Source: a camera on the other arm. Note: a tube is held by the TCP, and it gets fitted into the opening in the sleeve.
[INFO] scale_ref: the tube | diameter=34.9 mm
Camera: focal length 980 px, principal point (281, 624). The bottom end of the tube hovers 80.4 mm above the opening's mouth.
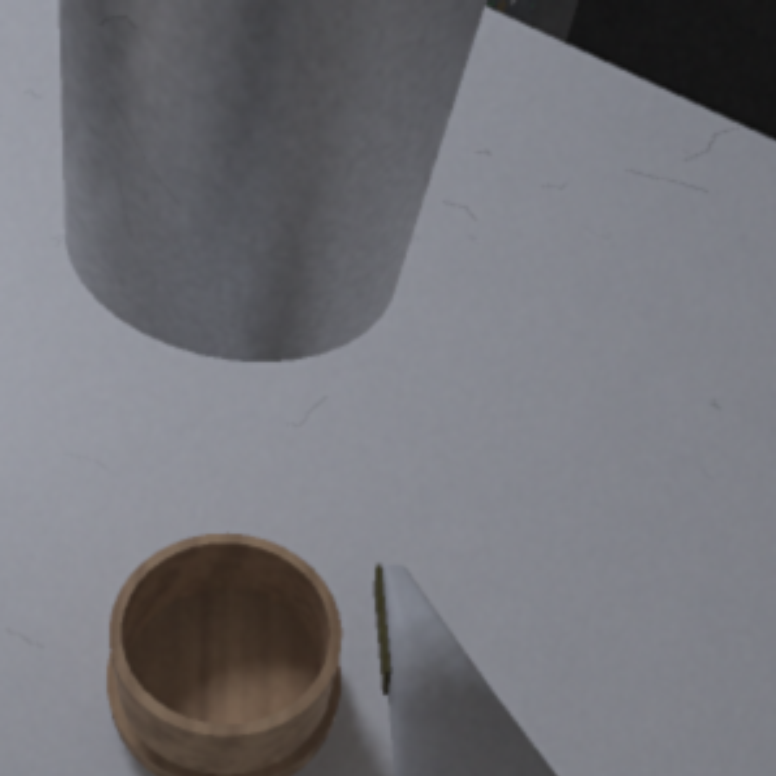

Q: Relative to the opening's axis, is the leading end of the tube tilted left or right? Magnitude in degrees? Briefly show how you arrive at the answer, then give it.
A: Leading end at (235, 244)
20 mm back along its center line: (263, 48)
If it were straight, that would be at (240, 52)
The difference has a component of 22.4 px right
At about 11.49 px/mm, that's 22.4 / 11.49 = 1.9 mm
Its top leans asin(1.9 / 20) = 5° that way, so its leading end points left
Final answer: Left, 5°
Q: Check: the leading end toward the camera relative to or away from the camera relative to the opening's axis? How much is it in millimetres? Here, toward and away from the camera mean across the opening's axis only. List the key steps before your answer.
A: Leading end at (235, 244), opening at (226, 628)
Gap along the axis ≈ 80.4 mm
Pushed straight in, it lands at (224, 626)
Its miss has a component of 2.1 px away from the camera
Scale that way ≈ 4.95 px/mm
Offset = 2.1 / 4.95 = 0.4 mm
Final answer: Away, 0.4 mm
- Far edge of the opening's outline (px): (229, 542)
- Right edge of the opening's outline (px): (330, 631)
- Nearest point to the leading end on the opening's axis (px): (238, 247)
